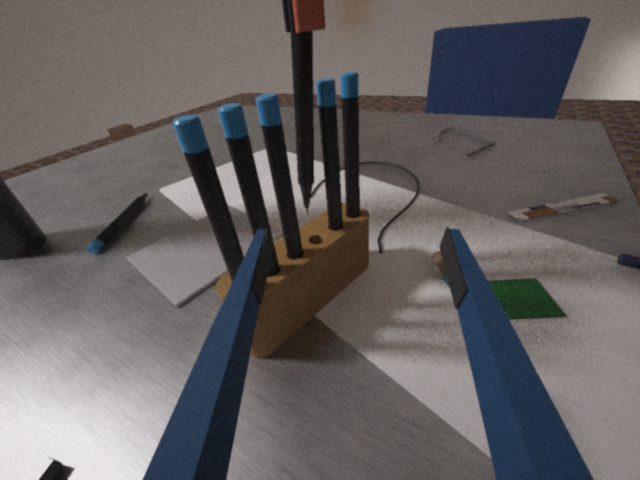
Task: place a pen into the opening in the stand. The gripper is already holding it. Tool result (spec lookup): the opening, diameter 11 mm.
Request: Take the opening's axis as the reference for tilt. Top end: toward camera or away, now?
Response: toward
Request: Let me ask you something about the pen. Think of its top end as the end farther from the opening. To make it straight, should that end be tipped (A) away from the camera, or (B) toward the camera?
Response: A
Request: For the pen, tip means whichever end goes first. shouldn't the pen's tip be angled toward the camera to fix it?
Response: yes
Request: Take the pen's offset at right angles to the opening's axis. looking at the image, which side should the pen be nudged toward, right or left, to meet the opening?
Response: right
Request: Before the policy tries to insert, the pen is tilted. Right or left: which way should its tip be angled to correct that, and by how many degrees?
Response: Right, 5 degrees
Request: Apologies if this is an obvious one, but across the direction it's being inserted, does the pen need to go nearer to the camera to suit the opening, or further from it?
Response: nearer
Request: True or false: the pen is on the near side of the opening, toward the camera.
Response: False
